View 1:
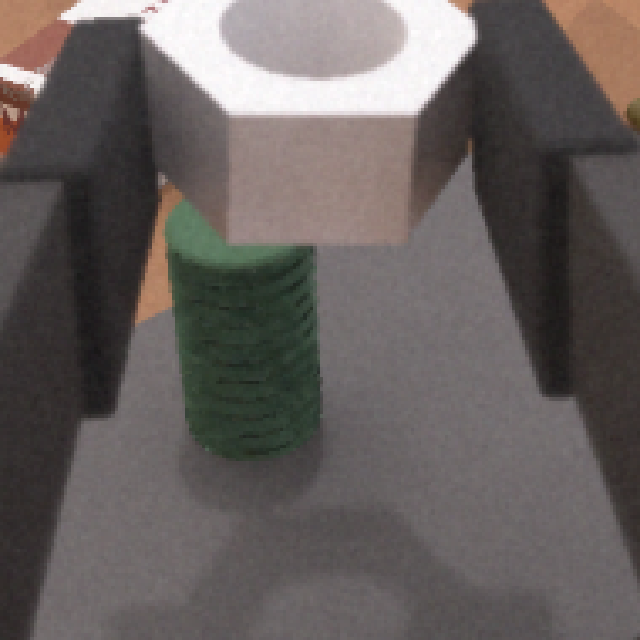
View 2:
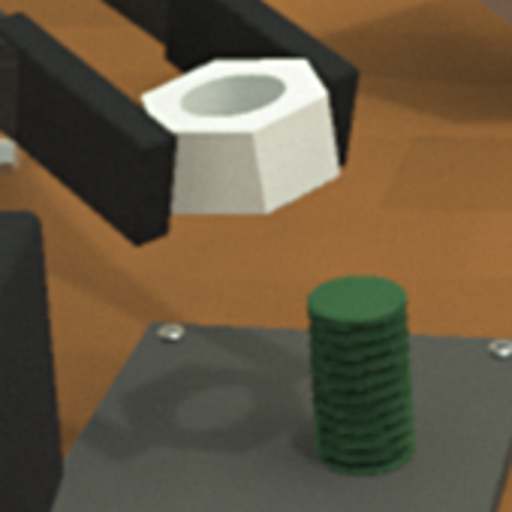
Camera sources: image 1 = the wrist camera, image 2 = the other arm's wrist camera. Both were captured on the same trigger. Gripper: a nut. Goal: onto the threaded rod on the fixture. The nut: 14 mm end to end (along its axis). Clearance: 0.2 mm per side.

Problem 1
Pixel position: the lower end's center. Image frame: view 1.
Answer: (306, 156)
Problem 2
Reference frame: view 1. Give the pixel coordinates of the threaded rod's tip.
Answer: (238, 219)
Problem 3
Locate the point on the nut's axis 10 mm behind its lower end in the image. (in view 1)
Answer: (311, 63)
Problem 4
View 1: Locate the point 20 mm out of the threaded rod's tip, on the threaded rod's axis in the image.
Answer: (224, 55)
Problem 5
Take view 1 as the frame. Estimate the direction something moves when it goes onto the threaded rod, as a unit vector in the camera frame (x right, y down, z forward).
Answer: [0.06, 0.86, 0.51]
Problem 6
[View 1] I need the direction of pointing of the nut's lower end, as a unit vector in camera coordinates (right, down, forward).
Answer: [-0.03, 0.85, 0.53]
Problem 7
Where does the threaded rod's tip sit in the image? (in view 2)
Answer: (356, 295)
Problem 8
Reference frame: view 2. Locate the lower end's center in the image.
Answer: (247, 176)
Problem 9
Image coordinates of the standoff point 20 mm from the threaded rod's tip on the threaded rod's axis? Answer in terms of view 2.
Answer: (349, 175)
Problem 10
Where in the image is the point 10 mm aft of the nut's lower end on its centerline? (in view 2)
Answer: (236, 117)
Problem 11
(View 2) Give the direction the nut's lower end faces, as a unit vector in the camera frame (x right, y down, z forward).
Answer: [0.14, 0.88, 0.44]
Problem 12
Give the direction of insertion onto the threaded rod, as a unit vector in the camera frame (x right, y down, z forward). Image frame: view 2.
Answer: [0.06, 0.91, 0.42]
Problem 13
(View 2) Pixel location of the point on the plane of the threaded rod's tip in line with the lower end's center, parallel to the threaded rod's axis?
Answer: (256, 283)
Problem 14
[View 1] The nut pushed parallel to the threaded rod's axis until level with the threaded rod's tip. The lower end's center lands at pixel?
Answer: (314, 309)
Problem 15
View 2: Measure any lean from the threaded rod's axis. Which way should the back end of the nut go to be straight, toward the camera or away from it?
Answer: Away from the camera, by 2°.
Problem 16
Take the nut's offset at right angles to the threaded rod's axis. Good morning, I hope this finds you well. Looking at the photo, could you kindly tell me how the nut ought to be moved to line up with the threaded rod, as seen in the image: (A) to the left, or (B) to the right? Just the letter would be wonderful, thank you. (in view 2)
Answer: B
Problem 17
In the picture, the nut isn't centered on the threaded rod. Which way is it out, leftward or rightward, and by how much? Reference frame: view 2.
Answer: Leftward, 15.3 mm
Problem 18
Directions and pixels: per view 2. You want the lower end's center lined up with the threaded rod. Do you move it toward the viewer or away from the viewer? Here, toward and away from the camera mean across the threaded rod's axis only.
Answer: Toward
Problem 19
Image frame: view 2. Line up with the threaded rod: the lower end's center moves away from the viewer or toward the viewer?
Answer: Toward
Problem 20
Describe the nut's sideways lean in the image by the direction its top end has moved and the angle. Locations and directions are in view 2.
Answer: Left, 5°
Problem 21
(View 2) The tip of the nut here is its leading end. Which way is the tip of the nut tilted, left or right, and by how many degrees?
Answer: Right, 5 degrees
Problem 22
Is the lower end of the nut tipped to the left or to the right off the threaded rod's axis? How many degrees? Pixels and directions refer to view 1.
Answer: 5 deg left
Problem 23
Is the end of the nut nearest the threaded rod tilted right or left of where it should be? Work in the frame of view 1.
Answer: left
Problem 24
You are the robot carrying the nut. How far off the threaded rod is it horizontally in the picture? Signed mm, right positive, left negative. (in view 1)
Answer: +7.0 mm
